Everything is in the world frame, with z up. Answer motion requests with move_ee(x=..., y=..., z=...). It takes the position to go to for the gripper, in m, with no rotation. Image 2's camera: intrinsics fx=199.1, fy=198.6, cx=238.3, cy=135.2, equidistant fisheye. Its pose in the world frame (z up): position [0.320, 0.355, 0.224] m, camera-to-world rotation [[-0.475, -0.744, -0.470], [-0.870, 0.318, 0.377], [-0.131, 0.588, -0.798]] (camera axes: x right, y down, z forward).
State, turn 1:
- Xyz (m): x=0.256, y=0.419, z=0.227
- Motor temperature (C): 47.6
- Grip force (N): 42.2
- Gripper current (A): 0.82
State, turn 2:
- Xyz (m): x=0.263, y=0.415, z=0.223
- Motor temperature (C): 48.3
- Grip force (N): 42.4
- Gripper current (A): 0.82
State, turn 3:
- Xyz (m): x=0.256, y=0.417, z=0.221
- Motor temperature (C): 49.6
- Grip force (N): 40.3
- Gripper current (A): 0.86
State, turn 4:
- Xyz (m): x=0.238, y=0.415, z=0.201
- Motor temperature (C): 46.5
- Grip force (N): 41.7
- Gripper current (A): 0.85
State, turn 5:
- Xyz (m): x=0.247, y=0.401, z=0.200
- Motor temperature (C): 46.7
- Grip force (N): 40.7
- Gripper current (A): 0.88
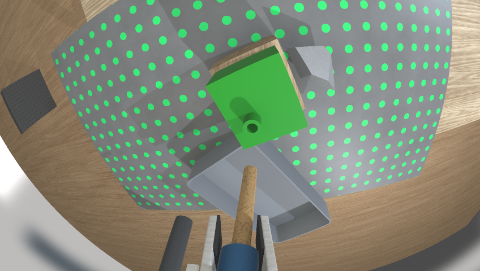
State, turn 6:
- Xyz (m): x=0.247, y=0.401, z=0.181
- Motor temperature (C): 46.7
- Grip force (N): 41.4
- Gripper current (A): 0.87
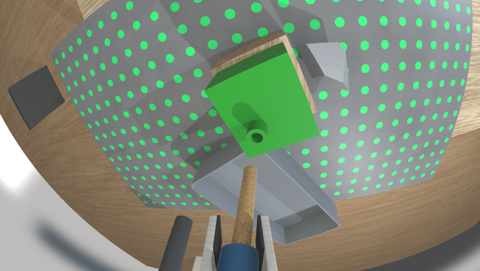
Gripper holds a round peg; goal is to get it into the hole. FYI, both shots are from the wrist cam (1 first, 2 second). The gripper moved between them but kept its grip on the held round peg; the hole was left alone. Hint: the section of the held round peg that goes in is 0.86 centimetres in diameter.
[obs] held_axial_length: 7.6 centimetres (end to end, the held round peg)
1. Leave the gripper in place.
move_ee(x=0.247, y=0.401, z=0.181)
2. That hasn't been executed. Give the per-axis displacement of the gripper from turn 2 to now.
x=-0.016, y=-0.014, z=-0.042
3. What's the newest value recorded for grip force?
41.4 N
